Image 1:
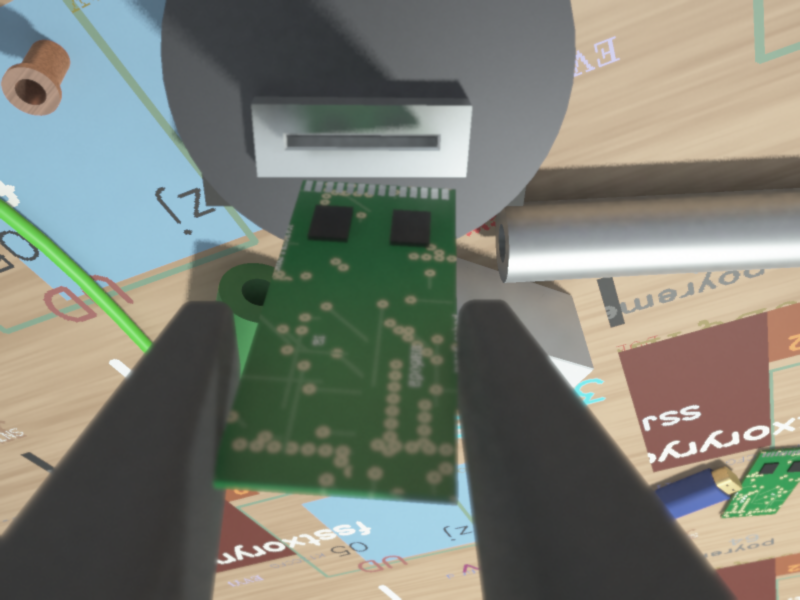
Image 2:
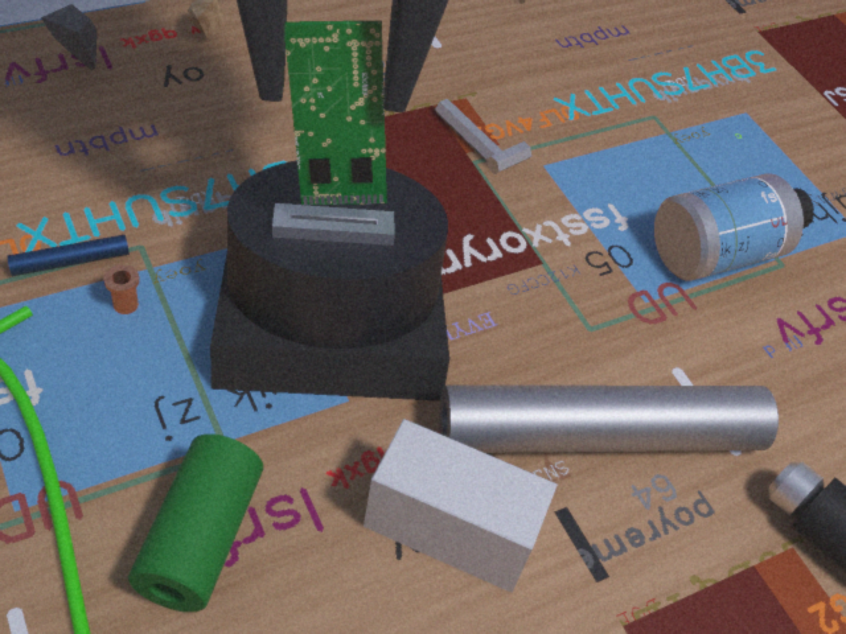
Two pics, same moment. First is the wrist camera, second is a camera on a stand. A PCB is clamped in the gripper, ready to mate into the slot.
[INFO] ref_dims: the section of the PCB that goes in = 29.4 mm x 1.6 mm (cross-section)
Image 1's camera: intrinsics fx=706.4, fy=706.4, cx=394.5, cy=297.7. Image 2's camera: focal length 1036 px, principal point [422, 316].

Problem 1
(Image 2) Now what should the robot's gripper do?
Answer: Tilt the PCB's back end 7° right and 7° away from the camera, pivoting on its leading end. Shift the PCB 3.1 mm left and 5.2 mm away from the camera. Then slide it straight in.
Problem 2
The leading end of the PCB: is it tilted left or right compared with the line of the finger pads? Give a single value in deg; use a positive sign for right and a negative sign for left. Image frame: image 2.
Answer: +7
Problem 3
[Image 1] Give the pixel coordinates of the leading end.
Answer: [379, 187]
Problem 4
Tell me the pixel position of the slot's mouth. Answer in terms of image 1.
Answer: [362, 142]
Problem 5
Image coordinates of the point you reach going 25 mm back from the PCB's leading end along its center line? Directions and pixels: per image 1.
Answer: [367, 266]
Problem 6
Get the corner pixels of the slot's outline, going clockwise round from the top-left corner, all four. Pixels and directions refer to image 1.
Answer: [285, 135], [438, 136], [437, 148], [286, 147]
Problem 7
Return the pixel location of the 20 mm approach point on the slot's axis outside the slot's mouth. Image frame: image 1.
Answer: [365, 184]
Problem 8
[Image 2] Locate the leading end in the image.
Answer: [344, 203]
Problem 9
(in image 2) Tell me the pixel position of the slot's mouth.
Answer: [334, 218]
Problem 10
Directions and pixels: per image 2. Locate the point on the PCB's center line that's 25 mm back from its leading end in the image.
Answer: [340, 143]
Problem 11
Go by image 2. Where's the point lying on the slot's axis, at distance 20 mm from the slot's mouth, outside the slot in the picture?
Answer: [337, 169]
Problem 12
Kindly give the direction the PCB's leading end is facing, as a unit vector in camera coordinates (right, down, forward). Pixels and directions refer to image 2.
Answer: [0.00, 0.71, 0.71]
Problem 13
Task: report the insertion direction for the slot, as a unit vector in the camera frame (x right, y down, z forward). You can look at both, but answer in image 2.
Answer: [-0.11, 0.78, 0.61]
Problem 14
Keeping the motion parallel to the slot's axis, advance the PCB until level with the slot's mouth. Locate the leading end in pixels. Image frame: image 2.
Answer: [342, 227]
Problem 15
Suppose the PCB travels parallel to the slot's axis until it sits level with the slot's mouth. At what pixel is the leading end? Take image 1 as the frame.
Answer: [377, 166]
